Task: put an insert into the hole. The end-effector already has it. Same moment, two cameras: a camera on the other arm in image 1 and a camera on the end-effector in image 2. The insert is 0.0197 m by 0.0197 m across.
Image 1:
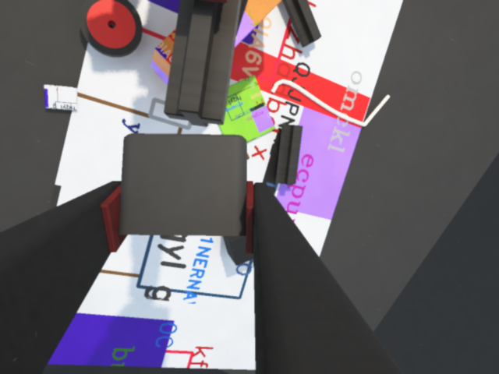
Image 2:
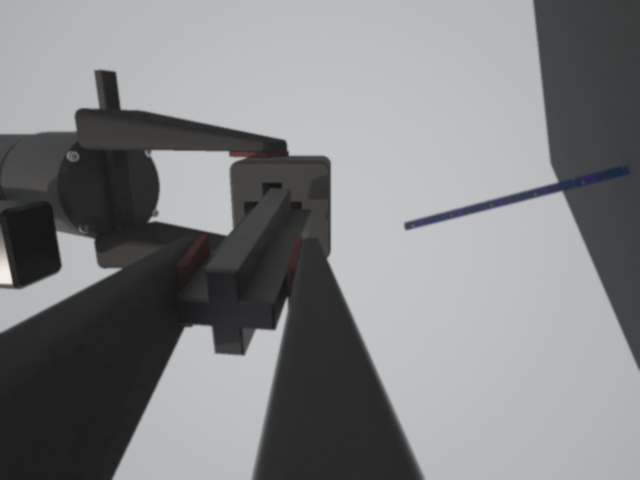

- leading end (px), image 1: (194, 119)
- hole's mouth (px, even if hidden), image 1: (191, 145)
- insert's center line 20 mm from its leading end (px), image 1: (202, 62)
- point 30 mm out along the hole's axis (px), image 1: (193, 58)
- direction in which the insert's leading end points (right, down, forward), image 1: [-0.14, 0.99, -0.03]
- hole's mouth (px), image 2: (273, 211)
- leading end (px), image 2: (281, 217)
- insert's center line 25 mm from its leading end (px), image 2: (264, 247)
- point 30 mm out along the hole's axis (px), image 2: (258, 232)
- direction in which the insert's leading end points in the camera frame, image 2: [0.10, -0.38, 0.92]
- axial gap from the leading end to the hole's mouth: 10 mm
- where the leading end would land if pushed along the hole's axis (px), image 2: (285, 211)
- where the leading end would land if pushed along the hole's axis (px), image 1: (193, 148)
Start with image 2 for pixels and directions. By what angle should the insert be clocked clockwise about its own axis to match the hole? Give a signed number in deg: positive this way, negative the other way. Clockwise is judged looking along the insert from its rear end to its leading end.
-1
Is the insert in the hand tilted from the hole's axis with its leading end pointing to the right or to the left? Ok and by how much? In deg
4° right
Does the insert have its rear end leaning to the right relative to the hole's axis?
no
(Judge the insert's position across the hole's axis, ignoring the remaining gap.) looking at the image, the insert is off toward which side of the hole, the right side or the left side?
the right side
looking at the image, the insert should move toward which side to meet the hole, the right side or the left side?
the left side
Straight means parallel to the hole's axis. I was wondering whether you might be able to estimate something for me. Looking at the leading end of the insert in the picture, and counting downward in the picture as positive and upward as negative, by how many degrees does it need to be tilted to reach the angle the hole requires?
+7°
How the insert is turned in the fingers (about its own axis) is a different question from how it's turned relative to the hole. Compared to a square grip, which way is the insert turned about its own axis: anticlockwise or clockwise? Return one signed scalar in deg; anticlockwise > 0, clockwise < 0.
0
